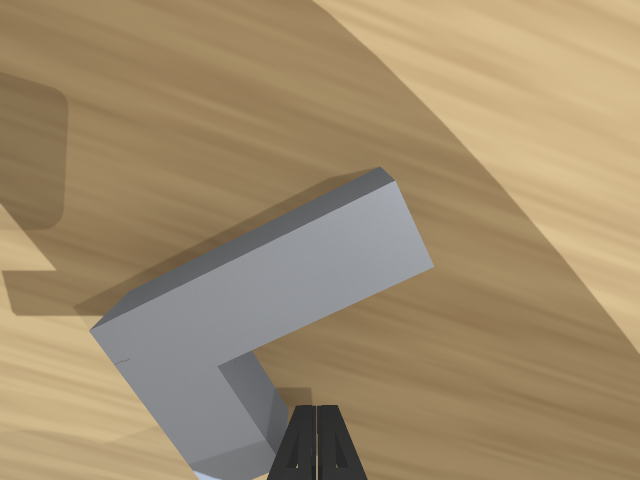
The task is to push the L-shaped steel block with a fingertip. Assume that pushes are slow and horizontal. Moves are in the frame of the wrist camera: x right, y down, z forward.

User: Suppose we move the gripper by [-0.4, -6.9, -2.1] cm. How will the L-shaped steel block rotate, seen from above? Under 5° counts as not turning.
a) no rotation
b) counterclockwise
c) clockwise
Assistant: b

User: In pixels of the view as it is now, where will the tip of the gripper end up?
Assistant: [299, 166]

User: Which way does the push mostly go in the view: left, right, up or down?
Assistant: up
